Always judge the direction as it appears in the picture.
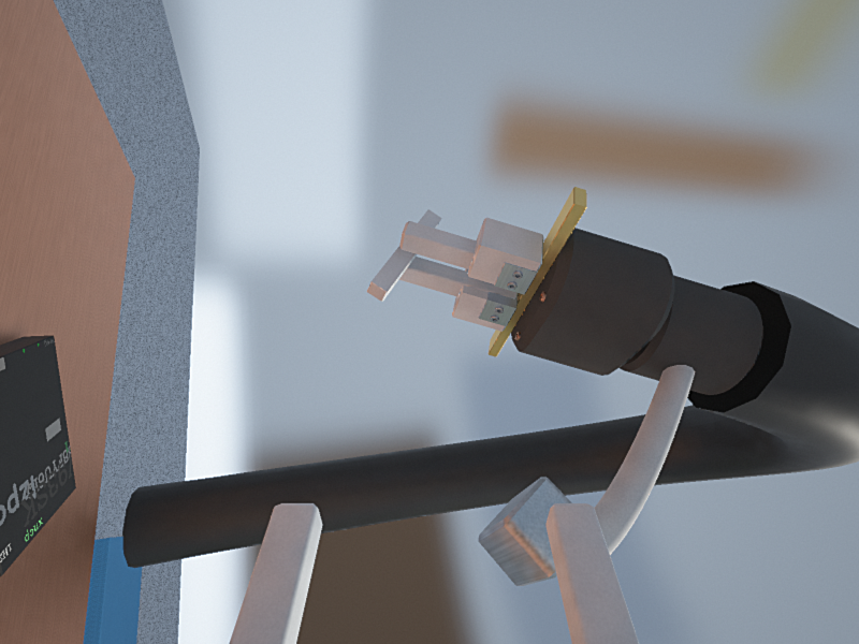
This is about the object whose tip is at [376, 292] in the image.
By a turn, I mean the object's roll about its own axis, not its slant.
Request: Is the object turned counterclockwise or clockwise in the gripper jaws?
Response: clockwise
